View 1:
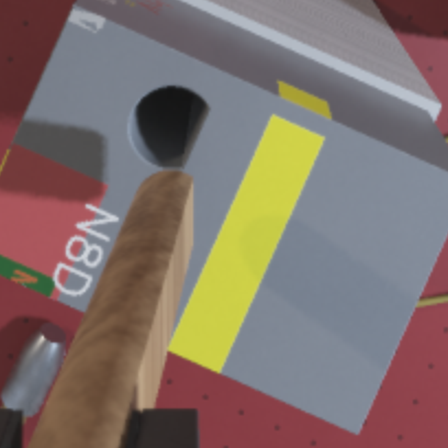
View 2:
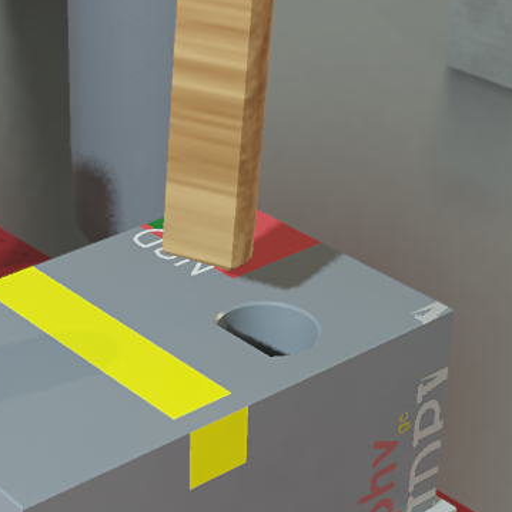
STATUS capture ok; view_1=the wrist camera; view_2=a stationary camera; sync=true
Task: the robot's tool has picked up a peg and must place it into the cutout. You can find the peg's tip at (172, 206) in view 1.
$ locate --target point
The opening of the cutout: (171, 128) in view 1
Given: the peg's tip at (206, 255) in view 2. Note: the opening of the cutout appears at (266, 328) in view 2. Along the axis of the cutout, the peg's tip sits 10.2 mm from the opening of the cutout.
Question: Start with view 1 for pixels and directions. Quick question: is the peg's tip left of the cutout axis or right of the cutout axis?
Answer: Right
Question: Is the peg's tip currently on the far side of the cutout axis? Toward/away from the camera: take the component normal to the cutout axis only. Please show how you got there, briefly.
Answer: View 1: tip at (172, 206), cutout at (171, 128)
View 2: tip at (206, 255), cutout at (266, 328)
Let g be the gap along the axis, d the offset away from view 1's camera, and s the offset to the right in view 1
s ≈ 2.6 mm
In view 1 it looks 11.9 mm out along the axis: 0.36 g + 0.93 d - 0.02 s = 11.9
In view 2 it looks 10.0 mm out along the axis: 0.86 g + 0.27 d - 0.44 s = 10.0
Solving: g = 10.2 mm, d = 8.9 mm
Answer: Yes
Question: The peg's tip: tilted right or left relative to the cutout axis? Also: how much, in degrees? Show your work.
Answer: Tip at (172, 206)
50 mm back along its center line: (106, 413)
If it were straight, that would be at (135, 424)
The difference has a component of 30.3 px left
At about 9.26 px/mm, that's 30.3 / 9.26 = 3.3 mm
Its back end leans asin(3.3 / 50) = 4° that way, so its tip points right
Answer: Right, 4 degrees
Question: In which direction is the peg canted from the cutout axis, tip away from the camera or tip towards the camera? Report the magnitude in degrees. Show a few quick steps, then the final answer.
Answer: If it were straight, the peg would be seen about 25° from end-on
It's seen about 25° from end-on
Its back end leans 25 - 25 = 0°
Answer: 0 degrees
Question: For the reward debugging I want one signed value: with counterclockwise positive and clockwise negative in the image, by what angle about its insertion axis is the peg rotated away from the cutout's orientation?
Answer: 24°
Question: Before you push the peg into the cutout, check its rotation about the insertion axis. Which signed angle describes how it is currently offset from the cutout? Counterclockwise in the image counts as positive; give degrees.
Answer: +24°
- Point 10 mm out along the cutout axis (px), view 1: (166, 150)
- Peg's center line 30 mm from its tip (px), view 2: (221, 57)
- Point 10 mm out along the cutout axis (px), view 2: (269, 267)
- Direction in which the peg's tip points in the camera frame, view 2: [-0.01, 0.91, 0.42]
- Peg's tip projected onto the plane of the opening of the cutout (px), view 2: (205, 316)
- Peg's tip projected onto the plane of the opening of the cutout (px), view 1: (176, 179)
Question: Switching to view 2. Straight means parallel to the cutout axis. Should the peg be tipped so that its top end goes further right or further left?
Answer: left
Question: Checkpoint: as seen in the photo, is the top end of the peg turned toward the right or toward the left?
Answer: right
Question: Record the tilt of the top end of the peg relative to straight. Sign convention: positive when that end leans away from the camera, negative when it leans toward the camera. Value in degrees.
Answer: 3°
